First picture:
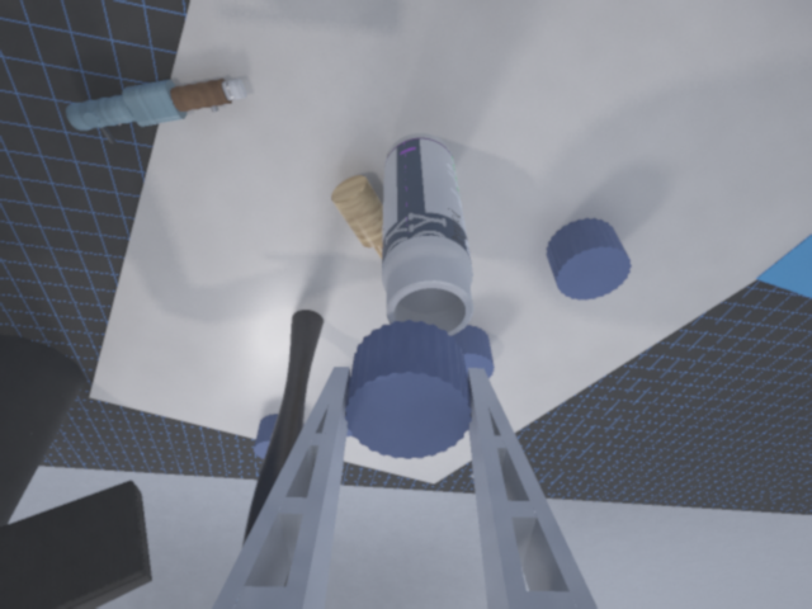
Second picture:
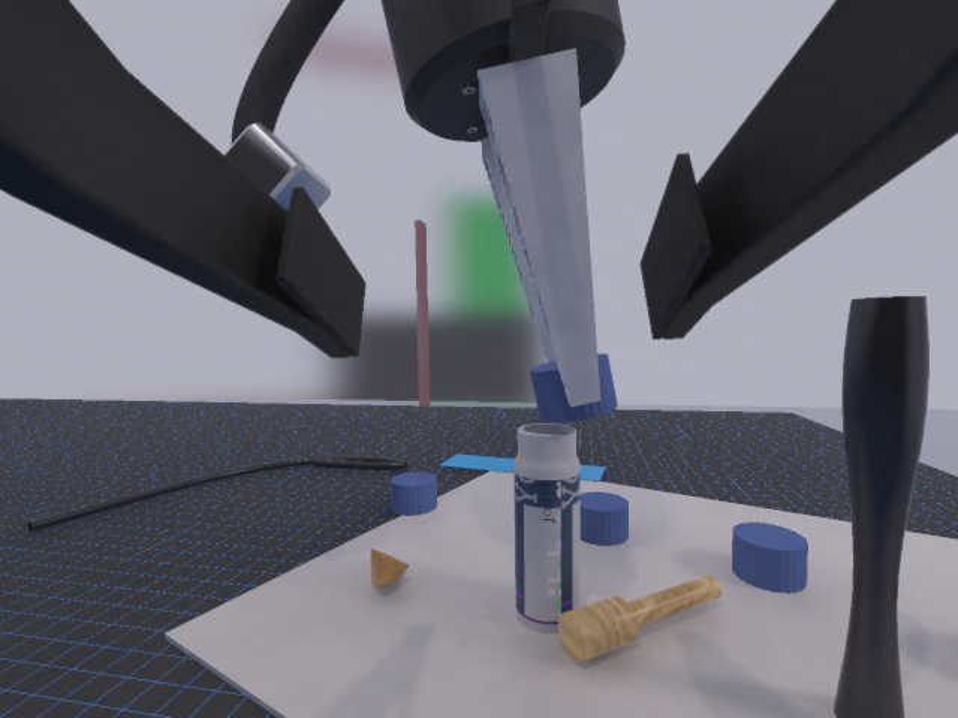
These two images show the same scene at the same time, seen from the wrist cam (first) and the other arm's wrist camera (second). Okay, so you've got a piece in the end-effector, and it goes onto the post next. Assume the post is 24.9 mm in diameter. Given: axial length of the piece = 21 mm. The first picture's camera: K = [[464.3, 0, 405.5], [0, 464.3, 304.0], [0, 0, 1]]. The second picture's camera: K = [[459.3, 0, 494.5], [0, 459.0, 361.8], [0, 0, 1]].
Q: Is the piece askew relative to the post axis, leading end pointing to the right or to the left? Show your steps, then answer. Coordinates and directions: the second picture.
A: Leading end at (578, 410)
10 mm back along its center line: (573, 387)
If it were straight, that would be at (577, 386)
The difference has a component of 4.8 px to the left
At about 2.47 px/mm, that's 4.8 / 2.47 = 1.9 mm
Its tail end leans asin(1.9 / 10) = 11° that way, so its leading end points to the right
So: Right
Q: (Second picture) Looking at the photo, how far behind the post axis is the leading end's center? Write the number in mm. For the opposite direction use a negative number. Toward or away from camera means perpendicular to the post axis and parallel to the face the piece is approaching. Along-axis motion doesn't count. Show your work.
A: The second picture: leading end at (578, 410), post at (546, 428)
The first picture: leading end at (408, 364), post at (429, 313)
Let g be the gap along the axis, d the offset away from the second picture's camera, and s the offset to the right in the second picture
s ≈ 13.1 mm
In the second picture it looks 7.6 mm out along the axis: 0.98 g + 0.21 d - 0.01 s = 7.6
In the first picture it looks -7.2 mm across the axis (right is positive): 0.97 d - 0.24 s = -7.2
Solving: g = 8.8 mm, d = -4.2 mm
So: -4.2
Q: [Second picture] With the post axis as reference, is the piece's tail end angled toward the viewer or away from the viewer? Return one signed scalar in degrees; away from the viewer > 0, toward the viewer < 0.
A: -4
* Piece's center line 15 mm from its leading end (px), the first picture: (408, 403)
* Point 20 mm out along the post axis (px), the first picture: (434, 371)
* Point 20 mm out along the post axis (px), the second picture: (546, 382)
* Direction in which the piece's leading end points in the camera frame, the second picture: [0.21, 0.97, 0.10]
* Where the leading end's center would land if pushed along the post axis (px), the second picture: (578, 431)
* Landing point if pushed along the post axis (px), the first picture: (408, 341)
